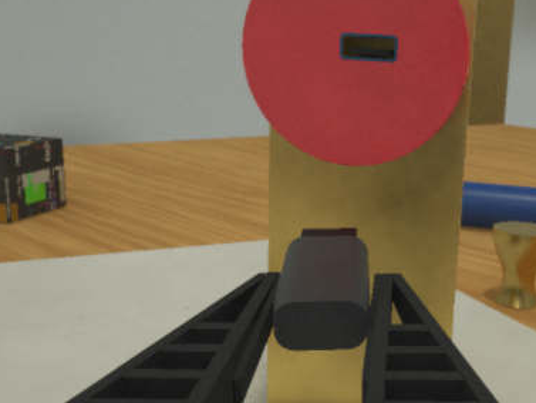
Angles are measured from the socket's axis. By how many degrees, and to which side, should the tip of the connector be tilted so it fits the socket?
9° to the right

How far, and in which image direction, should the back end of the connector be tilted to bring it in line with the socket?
9° to the left

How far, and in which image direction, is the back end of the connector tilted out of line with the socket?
9° to the right

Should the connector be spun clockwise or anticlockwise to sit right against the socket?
clockwise

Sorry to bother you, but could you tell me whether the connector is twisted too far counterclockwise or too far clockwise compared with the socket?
Counterclockwise

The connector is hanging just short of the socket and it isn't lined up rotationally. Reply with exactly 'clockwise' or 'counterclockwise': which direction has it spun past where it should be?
counterclockwise

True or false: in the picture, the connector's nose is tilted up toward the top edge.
True

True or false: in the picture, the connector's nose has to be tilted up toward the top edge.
False

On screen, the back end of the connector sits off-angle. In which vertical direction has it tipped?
Down

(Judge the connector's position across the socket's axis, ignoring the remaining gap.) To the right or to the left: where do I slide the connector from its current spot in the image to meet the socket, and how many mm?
To the right, 7 mm

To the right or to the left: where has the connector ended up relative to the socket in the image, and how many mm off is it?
To the left, 7 mm

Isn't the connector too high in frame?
No

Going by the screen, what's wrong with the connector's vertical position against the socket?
It's low
